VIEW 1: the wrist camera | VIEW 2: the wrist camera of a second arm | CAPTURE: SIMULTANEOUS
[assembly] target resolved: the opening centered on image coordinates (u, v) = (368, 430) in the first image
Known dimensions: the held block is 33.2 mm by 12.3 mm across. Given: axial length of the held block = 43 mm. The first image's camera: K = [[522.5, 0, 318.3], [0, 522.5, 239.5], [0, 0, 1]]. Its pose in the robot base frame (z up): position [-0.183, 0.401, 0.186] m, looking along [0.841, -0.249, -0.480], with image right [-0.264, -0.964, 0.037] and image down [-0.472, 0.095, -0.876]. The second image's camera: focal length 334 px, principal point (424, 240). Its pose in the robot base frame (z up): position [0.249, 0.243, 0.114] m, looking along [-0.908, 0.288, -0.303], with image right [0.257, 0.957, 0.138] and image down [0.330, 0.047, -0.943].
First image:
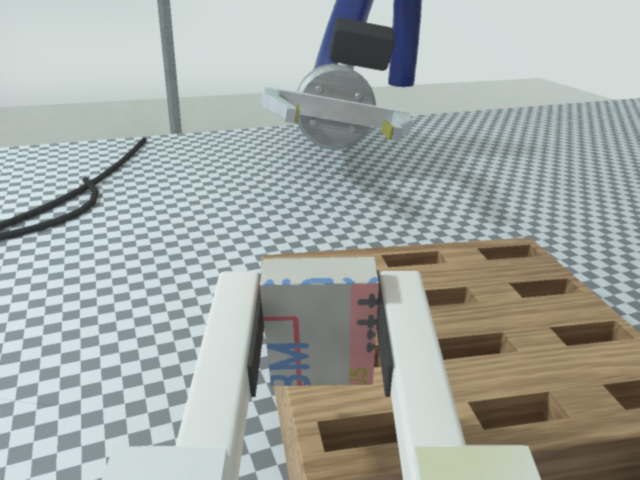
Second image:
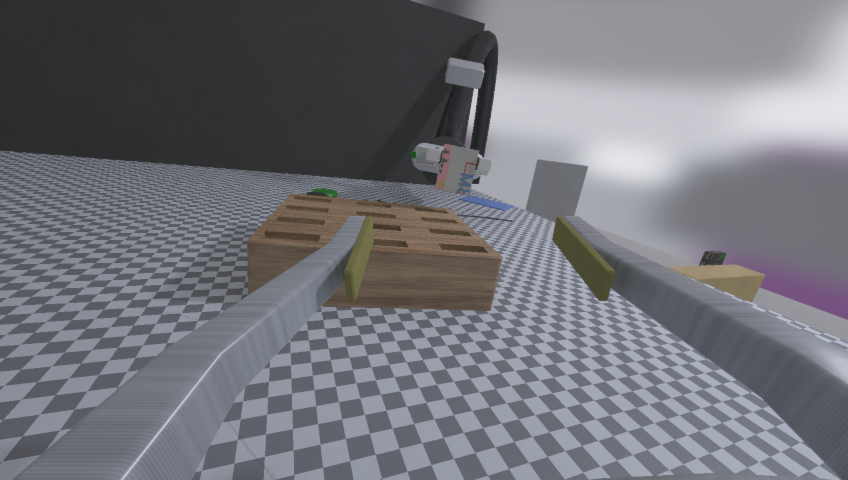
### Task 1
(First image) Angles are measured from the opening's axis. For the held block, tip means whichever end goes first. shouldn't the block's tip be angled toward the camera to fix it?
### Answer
yes
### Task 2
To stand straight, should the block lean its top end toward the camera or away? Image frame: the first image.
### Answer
away
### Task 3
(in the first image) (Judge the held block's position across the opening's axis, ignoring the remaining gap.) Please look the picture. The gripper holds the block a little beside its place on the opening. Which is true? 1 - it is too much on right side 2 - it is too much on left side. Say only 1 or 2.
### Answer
2
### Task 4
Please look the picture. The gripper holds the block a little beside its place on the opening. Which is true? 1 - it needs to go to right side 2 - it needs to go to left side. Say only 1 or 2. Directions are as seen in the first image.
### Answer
1
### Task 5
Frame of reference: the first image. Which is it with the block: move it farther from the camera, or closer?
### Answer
Move it closer to the camera, 3 mm.
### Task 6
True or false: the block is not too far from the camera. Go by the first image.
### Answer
False
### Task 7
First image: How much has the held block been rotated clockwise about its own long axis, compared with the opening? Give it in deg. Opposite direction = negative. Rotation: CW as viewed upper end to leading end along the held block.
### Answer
11
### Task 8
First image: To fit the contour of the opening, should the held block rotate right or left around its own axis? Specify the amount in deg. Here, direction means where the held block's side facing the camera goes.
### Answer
Right, 11 degrees
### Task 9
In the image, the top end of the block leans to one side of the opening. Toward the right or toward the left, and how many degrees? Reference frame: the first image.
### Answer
Toward the left, 3°
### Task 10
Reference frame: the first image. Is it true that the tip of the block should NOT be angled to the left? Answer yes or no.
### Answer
no
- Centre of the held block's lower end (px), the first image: (321, 371)
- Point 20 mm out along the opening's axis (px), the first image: (373, 387)
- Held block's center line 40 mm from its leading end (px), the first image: (319, 277)
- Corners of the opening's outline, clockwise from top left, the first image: (316, 421), (408, 409), (421, 438), (324, 452)
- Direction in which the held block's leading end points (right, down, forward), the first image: [0.02, 0.82, 0.57]
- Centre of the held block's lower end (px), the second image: (451, 192)
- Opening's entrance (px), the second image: (431, 210)
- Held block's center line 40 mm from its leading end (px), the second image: (460, 150)
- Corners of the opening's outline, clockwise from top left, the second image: (413, 207), (445, 210), (448, 213), (415, 210)
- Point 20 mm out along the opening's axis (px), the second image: (434, 190)
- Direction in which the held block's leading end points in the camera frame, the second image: [-0.20, 0.96, 0.20]
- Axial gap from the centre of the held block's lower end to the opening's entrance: 22 mm
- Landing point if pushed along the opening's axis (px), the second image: (448, 213)
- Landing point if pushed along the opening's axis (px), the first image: (319, 418)
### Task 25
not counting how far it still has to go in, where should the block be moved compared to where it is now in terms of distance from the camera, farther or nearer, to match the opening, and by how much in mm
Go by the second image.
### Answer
farther, 3 mm
